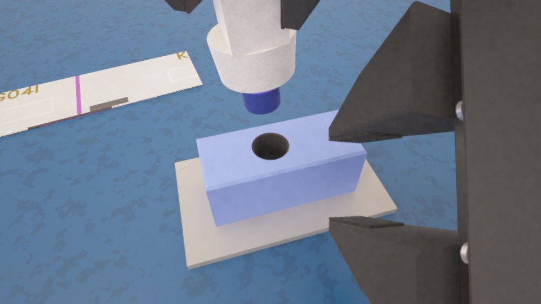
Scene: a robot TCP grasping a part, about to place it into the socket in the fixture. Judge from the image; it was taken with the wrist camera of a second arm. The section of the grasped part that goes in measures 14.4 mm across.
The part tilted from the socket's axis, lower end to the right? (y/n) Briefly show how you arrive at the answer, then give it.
Lower end at (262, 103)
30 mm back along its center line: (251, 30)
If it were straight, that would be at (259, 31)
The difference has a component of 9.0 px to the left
At about 3.06 px/mm, that's 9.0 / 3.06 = 2.9 mm
Its back end leans asin(2.9 / 30) = 6° that way, so its lower end points to the right
Answer: Yes
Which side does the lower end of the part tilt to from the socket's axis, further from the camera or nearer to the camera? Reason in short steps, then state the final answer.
If it were straight, the part would be seen about 50° from end-on
It's seen about 53° from end-on
Its back end leans 53 - 50 = 3° further from the camera, so its lower end points nearer to the camera
Answer: Nearer
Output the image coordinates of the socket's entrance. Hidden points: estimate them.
(270, 145)
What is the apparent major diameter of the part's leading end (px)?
35
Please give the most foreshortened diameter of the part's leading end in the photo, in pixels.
21
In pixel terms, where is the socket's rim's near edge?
(270, 159)
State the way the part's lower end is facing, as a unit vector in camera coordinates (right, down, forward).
[0.11, 0.69, 0.72]
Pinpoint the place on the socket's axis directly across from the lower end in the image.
(269, 102)
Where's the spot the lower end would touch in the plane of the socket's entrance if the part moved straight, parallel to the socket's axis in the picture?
(264, 146)
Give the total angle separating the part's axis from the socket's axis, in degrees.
6
